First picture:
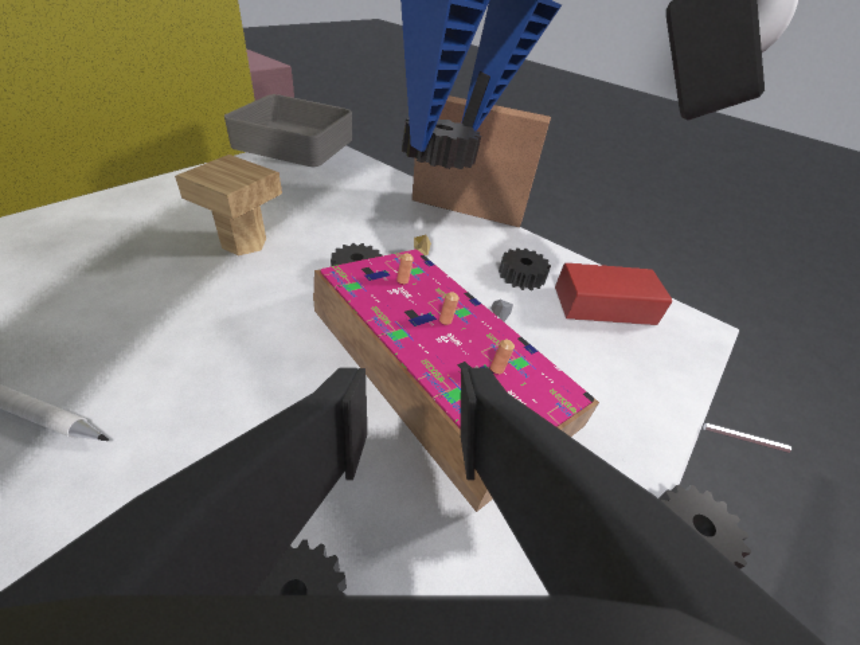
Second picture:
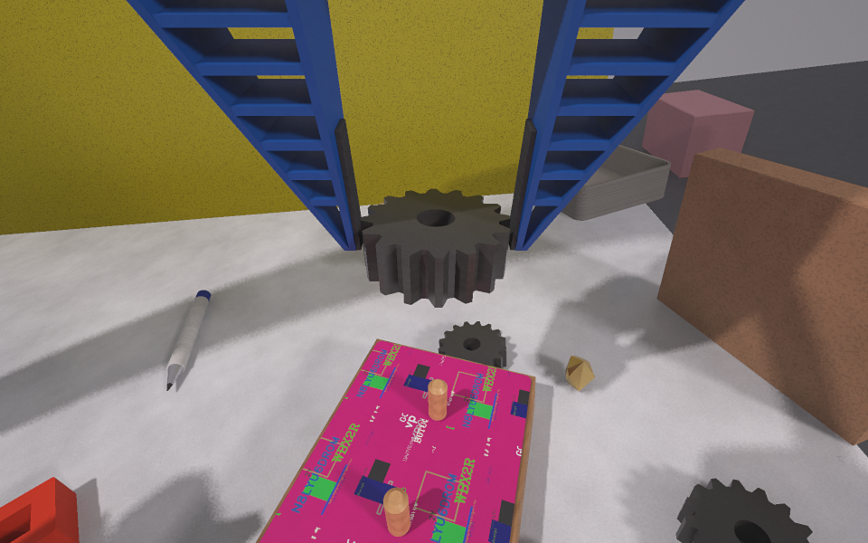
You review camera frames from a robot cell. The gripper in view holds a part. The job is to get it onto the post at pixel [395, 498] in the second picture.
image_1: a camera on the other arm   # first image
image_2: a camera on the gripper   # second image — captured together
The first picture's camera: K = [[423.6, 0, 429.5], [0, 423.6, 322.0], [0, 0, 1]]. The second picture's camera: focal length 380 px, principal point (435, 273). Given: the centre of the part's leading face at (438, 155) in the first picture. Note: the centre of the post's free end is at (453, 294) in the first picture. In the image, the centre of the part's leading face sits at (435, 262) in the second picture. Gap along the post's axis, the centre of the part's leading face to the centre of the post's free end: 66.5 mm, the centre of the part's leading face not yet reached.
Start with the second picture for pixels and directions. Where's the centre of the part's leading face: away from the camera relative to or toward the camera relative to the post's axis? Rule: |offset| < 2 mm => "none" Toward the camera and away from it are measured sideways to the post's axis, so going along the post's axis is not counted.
away

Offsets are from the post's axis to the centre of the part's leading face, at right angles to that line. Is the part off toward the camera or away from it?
away

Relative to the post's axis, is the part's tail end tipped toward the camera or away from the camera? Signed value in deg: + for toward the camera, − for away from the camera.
-2

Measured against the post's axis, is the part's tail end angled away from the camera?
yes
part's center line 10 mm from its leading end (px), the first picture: (442, 136)
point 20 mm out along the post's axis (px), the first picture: (461, 265)
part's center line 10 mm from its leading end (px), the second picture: (435, 232)
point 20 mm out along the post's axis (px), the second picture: (391, 466)
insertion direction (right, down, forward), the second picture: [0.00, 0.80, 0.60]
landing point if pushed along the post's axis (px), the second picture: (435, 400)
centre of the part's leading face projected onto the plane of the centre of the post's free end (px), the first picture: (416, 260)
